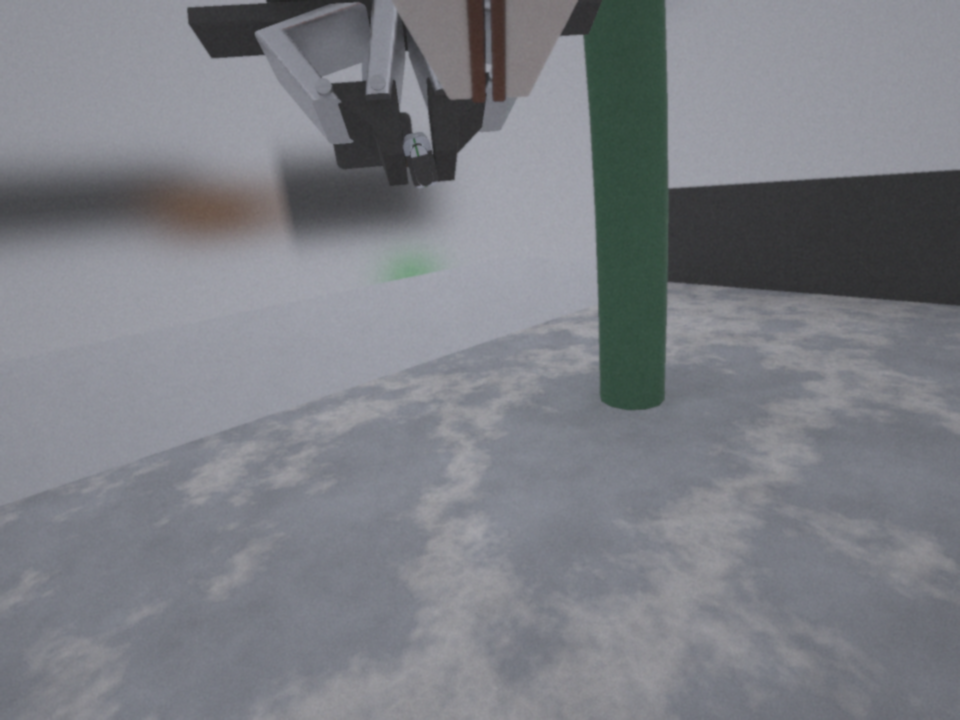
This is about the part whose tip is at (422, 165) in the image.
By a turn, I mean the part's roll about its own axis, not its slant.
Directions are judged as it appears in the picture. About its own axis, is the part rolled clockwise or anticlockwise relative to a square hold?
anticlockwise
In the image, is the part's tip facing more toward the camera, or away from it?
toward
